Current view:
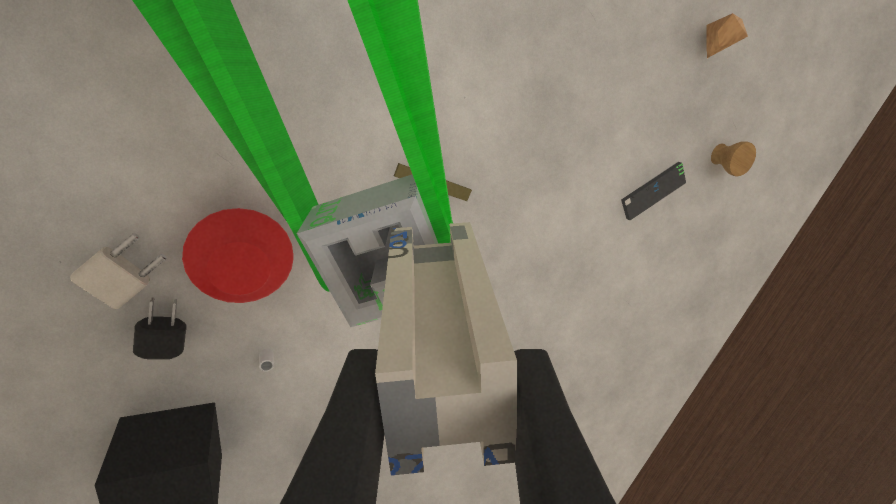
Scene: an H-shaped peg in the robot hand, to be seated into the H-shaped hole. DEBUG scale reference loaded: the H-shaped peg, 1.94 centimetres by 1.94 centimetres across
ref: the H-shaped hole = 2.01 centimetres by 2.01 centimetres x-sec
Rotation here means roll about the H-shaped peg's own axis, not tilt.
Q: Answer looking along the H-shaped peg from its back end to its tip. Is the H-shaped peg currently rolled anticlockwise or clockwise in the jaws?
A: anticlockwise

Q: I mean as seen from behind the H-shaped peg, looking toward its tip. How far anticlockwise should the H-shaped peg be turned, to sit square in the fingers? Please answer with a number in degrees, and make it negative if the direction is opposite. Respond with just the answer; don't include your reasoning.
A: -3

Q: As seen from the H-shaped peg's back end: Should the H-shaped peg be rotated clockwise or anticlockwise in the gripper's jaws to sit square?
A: clockwise
